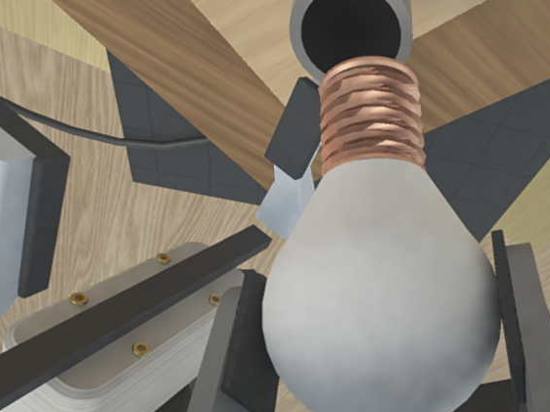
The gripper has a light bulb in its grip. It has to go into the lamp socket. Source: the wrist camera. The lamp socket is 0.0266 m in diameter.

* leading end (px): (368,87)
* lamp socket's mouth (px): (351,38)
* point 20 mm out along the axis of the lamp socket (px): (348,87)
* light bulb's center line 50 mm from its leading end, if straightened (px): (365,248)
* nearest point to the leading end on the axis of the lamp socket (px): (349,76)
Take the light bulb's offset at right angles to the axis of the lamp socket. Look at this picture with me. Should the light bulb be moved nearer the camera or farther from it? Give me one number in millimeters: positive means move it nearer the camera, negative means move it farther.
+2.7 mm
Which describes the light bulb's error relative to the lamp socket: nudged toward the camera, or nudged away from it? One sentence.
It's nudged away from the camera.
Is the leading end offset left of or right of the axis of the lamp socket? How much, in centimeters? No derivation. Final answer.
right, 0.51 cm
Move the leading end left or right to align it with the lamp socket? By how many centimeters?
left, 0.51 cm
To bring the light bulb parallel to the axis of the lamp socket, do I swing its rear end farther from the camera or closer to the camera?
closer
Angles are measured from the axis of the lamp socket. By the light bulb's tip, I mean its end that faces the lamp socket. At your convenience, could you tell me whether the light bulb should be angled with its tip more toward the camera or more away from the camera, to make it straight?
Away
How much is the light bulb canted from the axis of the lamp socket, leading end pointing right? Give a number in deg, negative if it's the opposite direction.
-5
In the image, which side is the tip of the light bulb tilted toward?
Left
